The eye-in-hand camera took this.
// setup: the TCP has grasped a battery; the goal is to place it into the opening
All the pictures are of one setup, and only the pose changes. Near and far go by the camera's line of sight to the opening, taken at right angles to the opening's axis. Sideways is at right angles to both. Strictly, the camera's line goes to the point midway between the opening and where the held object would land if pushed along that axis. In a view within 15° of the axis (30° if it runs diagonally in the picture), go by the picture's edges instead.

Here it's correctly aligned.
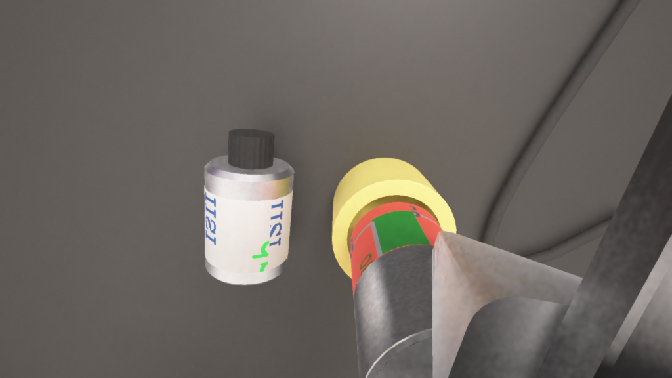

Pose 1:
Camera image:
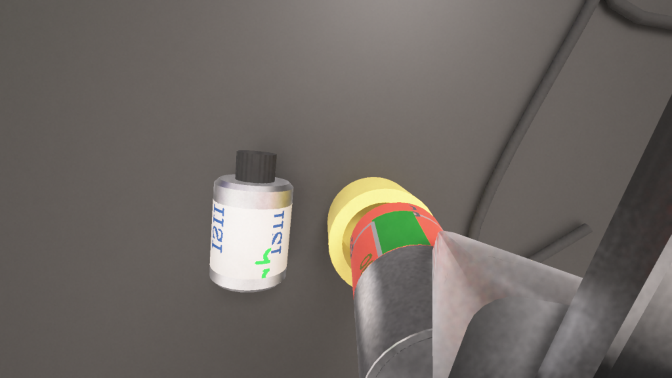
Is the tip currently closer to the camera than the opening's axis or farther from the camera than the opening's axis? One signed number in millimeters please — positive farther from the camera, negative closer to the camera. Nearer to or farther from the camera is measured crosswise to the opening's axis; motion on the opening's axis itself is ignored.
-4.5
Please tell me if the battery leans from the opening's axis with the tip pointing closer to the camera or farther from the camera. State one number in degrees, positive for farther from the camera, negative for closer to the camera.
-6
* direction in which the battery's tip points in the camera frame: [0.00, -0.31, 0.95]

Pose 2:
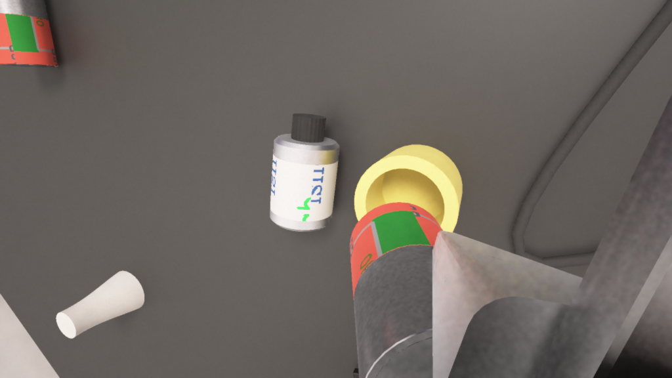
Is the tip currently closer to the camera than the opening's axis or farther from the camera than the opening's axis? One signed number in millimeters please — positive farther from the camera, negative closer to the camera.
1.7
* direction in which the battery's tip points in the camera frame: [0.00, -0.31, 0.95]

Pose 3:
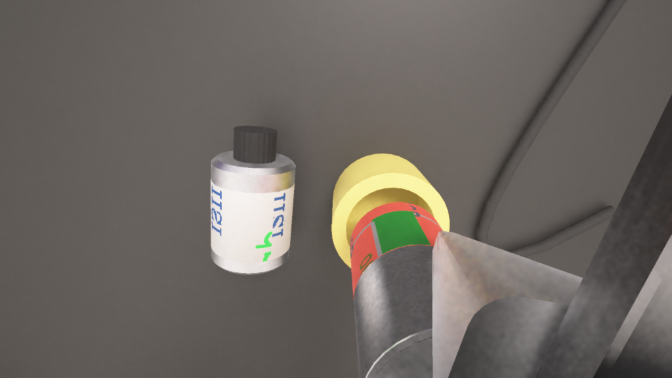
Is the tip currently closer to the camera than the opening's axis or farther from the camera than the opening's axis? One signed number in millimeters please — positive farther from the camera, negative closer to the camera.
0.4
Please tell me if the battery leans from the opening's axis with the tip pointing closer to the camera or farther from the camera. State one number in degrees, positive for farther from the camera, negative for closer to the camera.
0
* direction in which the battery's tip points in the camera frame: [0.00, -0.31, 0.95]

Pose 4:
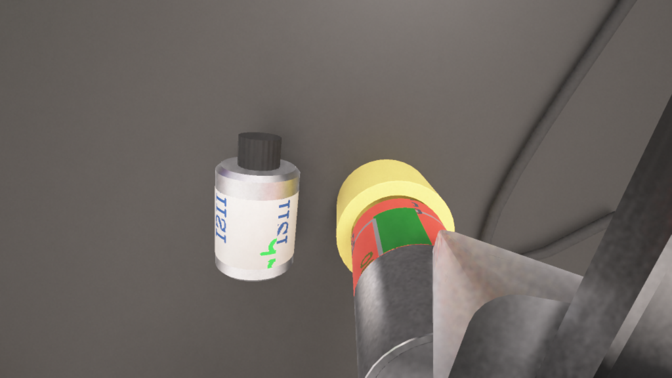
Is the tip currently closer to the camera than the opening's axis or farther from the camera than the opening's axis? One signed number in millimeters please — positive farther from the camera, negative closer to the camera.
-4.0
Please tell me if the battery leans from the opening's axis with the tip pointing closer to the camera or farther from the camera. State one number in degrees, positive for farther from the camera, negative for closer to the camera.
-2
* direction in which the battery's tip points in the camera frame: [0.01, -0.34, 0.94]

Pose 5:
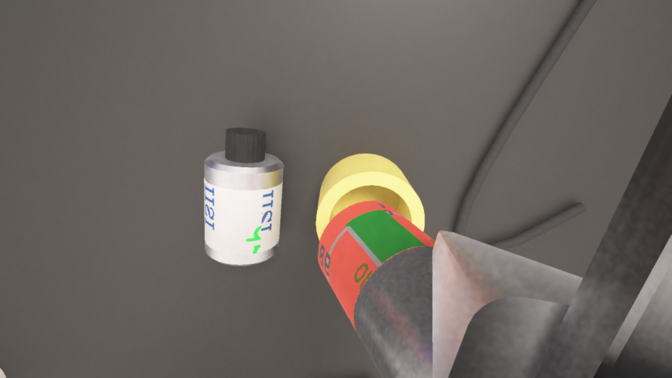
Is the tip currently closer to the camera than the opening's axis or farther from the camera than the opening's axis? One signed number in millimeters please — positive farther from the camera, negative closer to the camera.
-4.6
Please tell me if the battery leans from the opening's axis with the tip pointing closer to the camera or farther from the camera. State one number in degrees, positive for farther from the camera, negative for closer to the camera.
-7
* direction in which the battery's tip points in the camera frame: [-0.34, -0.34, 0.88]

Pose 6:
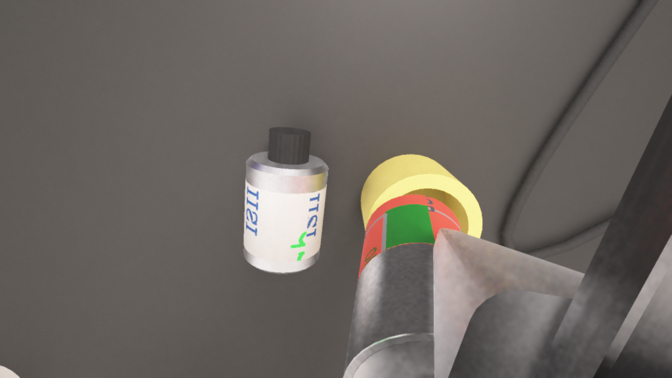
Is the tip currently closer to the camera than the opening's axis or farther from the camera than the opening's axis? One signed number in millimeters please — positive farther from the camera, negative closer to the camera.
-7.2
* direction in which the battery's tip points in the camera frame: [0.15, -0.37, 0.91]
